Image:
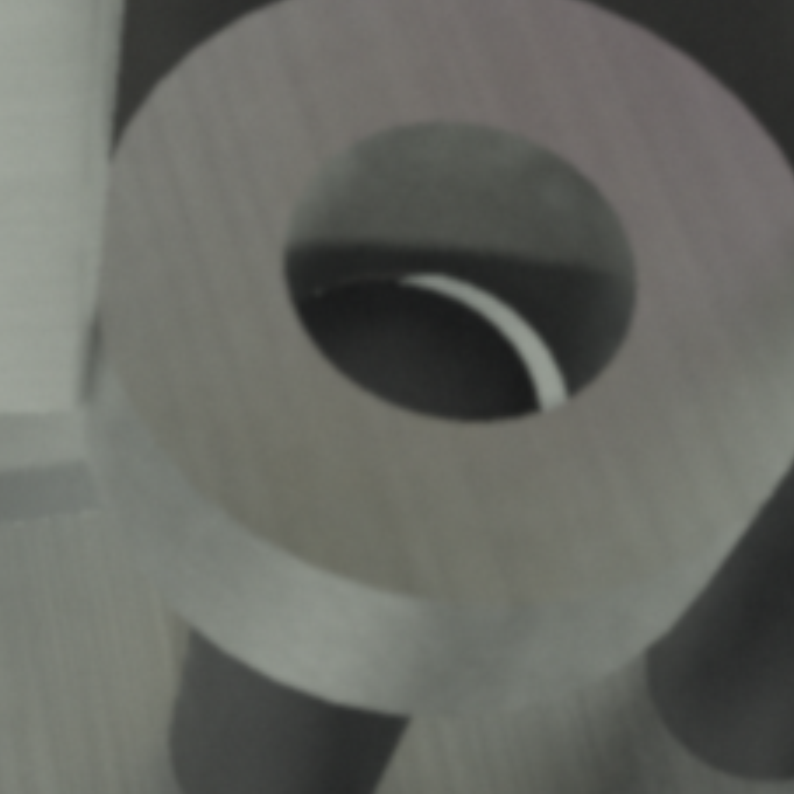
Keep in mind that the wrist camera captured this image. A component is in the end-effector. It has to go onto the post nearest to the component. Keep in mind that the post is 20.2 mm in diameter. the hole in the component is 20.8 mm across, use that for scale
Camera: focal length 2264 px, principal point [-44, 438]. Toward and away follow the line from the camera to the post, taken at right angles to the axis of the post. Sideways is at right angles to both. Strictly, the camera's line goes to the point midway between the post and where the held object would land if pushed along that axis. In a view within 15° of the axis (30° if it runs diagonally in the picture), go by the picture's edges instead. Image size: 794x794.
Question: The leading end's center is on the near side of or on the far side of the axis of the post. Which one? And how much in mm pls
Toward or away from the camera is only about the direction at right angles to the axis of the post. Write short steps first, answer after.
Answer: Leading end at [409, 406], post at [392, 407]
Gap along the axis ≈ 3.1 mm
Pushed straight on, it lands at [401, 427]
Its miss has a component of 16.1 px to the near side
Scale that way ≈ 13.01 px/mm
Offset = 16.1 / 13.01 = 1.2 mm
=> near side, 1.2 mm

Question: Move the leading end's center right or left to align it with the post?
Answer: left
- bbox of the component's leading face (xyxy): [82, 134, 743, 716]
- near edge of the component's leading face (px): [309, 694]
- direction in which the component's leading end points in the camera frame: [0.01, 0.45, 0.89]
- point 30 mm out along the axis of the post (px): [478, 156]
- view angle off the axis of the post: 29 degrees
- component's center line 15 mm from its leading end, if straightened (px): [451, 289]
